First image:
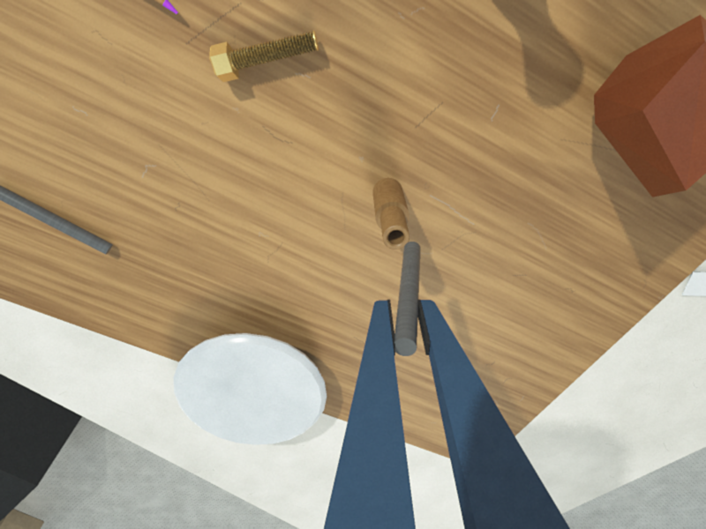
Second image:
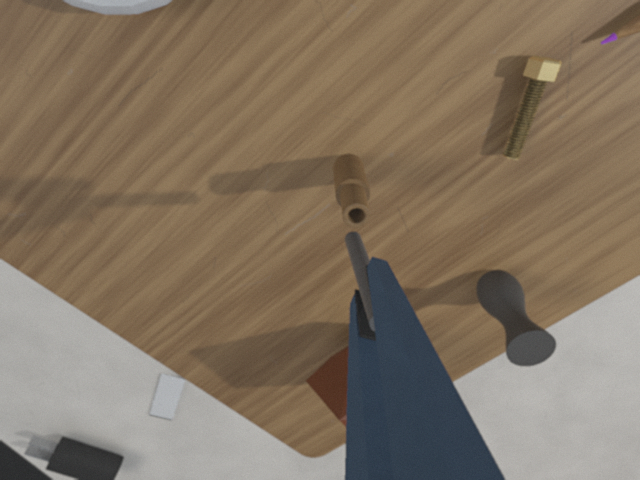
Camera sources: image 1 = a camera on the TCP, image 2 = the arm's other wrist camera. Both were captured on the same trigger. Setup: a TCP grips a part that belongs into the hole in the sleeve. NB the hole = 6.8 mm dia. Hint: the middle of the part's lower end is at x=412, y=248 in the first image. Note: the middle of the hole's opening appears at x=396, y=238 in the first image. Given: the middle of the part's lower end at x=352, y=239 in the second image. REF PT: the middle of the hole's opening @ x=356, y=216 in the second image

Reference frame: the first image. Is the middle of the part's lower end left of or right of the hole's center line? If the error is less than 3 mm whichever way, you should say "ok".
Right
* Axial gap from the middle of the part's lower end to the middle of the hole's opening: 8.9 mm
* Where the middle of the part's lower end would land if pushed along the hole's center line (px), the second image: x=351, y=227
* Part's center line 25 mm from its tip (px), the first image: x=409, y=283
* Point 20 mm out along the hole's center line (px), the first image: x=400, y=263
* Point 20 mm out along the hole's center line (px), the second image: x=360, y=242
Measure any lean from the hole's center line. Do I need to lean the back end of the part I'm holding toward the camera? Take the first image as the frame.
No.
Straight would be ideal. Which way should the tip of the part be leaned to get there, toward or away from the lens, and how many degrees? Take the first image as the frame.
Toward the lens, 2.4°
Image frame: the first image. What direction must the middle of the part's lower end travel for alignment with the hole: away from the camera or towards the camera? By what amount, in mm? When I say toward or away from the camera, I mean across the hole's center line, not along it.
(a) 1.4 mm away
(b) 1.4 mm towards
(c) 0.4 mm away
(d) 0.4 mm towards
b
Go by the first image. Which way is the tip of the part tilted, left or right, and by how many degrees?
Right, 8.3 degrees
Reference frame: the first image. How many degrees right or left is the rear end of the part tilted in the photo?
8.3° left.
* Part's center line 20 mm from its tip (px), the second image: x=360, y=261
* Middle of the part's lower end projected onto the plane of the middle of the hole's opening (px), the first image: x=409, y=238
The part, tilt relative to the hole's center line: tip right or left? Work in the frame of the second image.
Left
